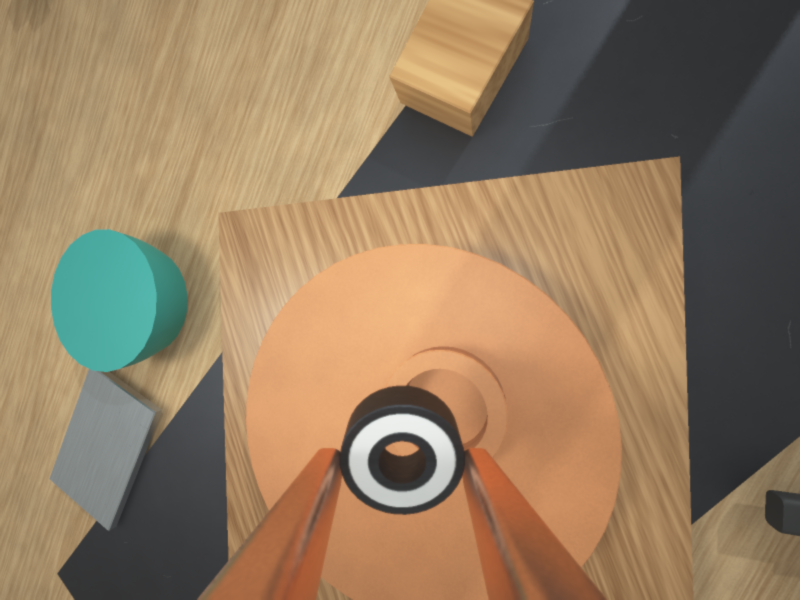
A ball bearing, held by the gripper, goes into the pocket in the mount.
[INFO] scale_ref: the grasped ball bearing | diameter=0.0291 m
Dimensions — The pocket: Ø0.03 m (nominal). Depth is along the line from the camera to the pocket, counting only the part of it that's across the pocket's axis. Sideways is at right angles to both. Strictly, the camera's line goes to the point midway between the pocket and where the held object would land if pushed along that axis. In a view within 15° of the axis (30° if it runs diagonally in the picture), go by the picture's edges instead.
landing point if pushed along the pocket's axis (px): [422, 405]
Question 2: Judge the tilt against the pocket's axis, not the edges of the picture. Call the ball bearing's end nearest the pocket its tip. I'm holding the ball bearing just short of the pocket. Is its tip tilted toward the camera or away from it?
Toward the camera.
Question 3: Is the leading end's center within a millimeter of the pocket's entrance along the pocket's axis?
no
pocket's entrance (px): [441, 413]
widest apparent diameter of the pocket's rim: 93 px
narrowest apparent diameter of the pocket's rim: 85 px
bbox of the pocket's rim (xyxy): [398, 369, 487, 458]
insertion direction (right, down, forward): [0.25, -0.01, 0.97]
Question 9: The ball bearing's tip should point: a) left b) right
b
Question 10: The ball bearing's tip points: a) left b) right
a
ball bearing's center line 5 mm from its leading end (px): [402, 449]
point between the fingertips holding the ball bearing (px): [402, 465]
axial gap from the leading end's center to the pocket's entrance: 27.5 mm
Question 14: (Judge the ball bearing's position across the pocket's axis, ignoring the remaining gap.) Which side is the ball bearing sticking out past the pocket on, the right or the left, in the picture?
left
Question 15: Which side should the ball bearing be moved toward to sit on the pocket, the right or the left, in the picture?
right
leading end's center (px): [402, 437]
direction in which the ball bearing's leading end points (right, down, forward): [0.00, -0.22, 0.98]
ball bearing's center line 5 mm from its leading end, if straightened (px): [397, 445]
